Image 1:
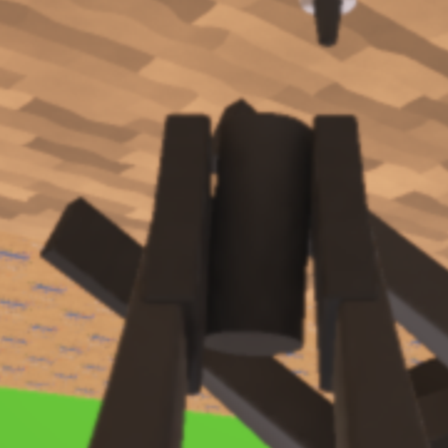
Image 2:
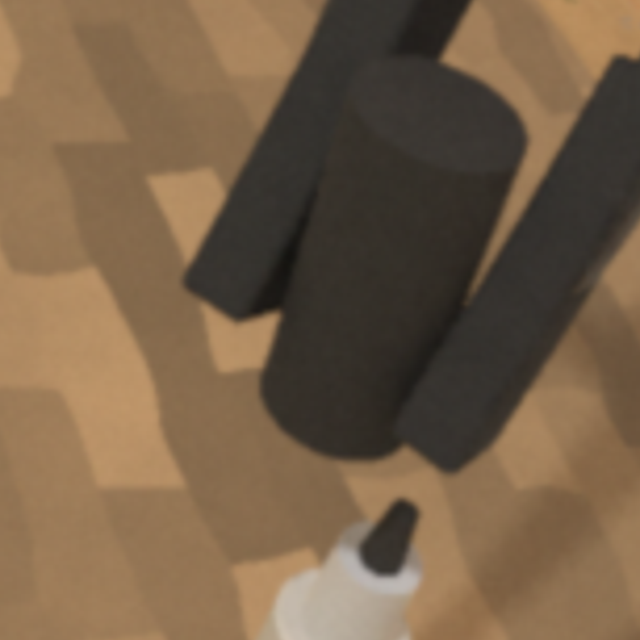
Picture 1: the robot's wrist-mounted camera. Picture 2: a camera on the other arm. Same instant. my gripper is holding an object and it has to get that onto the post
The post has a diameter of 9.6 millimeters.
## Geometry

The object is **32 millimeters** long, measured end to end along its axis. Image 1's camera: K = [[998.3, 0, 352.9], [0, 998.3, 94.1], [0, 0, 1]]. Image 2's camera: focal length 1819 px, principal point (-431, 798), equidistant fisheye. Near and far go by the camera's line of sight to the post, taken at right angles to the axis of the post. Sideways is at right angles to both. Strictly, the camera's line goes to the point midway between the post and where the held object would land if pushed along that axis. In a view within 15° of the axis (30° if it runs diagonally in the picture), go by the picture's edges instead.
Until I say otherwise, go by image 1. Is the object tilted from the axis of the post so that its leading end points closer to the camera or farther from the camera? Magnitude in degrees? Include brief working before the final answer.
Leading end at (267, 131)
30 mm back along its center line: (252, 332)
If it were straight, that would be at (261, 333)
The difference has a component of 0.0 px farther from the camera
At about 1.77 px/mm, that's 0.0 / 1.77 = 0.0 mm
Its rear end leans asin(0.0 / 30) = 0° that way
=> 0°

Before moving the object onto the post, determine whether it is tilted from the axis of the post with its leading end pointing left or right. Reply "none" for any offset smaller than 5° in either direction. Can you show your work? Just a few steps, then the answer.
Leading end at (267, 131)
30 mm back along its center line: (252, 332)
If it were straight, that would be at (261, 333)
The difference has a component of 8.4 px left
At about 7.43 px/mm, that's 8.4 / 7.43 = 1.1 mm
Its rear end leans asin(1.1 / 30) = 2° that way, so its leading end points right
=> none

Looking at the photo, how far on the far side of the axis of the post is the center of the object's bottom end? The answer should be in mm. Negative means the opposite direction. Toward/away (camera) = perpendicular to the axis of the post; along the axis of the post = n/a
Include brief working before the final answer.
Image 1: leading end at (267, 131), post at (327, 42)
Image 2: leading end at (336, 403), post at (405, 510)
Let g be the gap along the axis, d the offset away from image 1's camera, and s the offset to the right in image 1
s ≈ -8.8 mm
In image 1 it looks 13.2 mm out along the axis: 0.87 g + 0.5 d + 0.02 s = 13.2
In image 2 it looks 5.1 mm out along the axis: 0.71 g - 0.69 d - 0.09 s = 5.1
Solving: g = 11.9 mm, d = 6.0 mm
=> +6.0

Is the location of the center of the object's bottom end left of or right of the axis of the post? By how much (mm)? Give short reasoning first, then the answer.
Leading end at (267, 131), post at (327, 42)
Gap along the axis ≈ 11.9 mm
Pushed straight on, it lands at (269, 60)
Its miss has a component of 57.8 px left
Scale that way ≈ 6.61 px/mm
Offset = 57.8 / 6.61 = 8.7 mm
=> Left, 8.7 mm
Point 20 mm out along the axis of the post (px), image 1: (327, 166)
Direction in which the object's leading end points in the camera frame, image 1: [0.03, -0.89, 0.45]
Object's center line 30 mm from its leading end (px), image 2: (434, 128)
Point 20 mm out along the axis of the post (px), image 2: (481, 360)
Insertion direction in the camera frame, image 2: [0.02, 0.50, 0.87]
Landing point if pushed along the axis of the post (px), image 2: (296, 492)
